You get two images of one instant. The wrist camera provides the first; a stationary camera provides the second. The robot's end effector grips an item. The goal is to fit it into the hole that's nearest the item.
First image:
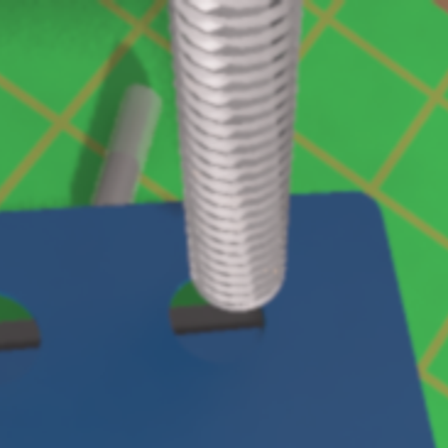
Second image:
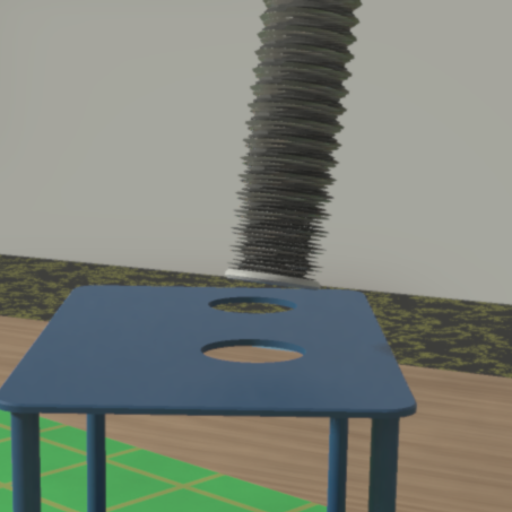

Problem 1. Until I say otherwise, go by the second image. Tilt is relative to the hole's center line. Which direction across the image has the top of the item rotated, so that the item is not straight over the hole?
Right
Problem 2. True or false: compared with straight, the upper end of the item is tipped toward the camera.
False
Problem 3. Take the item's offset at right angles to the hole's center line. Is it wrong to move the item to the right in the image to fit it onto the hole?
Yes
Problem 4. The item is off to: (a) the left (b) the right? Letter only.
b
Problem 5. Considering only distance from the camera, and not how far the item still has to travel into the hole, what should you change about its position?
Move it farther from the camera
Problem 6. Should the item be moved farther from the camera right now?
Yes
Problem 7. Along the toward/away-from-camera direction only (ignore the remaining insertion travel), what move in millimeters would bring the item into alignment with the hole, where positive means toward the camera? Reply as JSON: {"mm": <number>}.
{"mm": -2.3}
